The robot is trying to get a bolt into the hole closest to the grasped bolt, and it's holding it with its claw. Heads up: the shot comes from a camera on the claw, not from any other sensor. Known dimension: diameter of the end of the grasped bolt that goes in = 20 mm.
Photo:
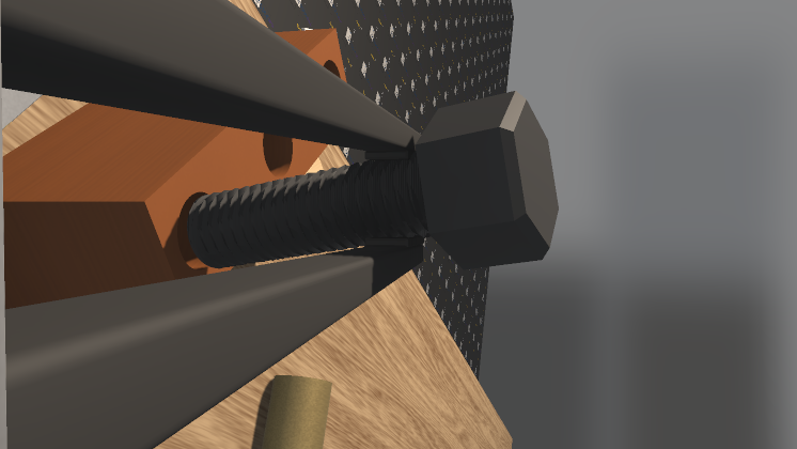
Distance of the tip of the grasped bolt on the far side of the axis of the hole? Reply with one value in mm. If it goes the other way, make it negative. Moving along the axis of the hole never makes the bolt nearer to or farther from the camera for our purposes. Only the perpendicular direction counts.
-1.6

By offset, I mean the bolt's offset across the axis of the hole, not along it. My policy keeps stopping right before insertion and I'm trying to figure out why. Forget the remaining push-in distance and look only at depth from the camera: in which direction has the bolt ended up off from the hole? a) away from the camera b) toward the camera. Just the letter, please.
b

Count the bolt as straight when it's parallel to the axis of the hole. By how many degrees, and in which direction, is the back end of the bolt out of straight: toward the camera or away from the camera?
9°, toward the camera

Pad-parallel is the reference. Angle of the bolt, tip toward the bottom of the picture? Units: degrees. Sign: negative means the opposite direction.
9

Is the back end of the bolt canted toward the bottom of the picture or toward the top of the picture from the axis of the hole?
up

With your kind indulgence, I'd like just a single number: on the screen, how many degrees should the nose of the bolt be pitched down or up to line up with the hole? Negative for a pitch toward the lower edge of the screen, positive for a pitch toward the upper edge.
+9°
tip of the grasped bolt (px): [212, 231]
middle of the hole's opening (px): [201, 230]
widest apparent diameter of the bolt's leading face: 70 px
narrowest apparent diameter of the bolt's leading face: 48 px
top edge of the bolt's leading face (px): [209, 197]
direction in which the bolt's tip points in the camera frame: [-0.90, 0.15, 0.40]
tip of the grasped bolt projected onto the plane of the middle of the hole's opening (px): [197, 231]
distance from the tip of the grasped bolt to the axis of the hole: 1.6 mm
